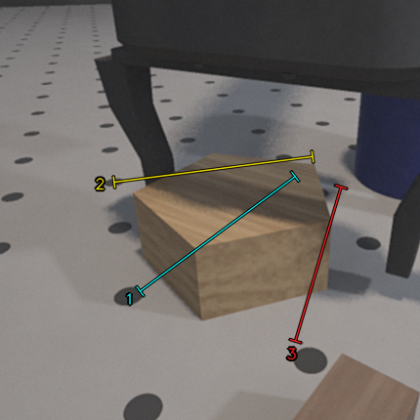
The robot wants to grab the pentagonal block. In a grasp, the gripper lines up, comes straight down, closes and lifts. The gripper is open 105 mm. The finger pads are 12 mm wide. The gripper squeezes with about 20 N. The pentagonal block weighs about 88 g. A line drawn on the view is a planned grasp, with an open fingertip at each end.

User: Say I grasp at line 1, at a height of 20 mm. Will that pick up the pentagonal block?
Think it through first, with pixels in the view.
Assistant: Open fingertips: (140, 291) and (295, 176)
Way in: clear.
The fingers overlap it by 12 mm from their tips.
Width at the pads: 77 mm
Once gripped, the pads press on it about 20° from head-on.
Weight: about 88 g
Center of mass: (239, 224), 1 mm horizontally from the middle of where it's gripped
The pads can hold that.
Answer: Yes
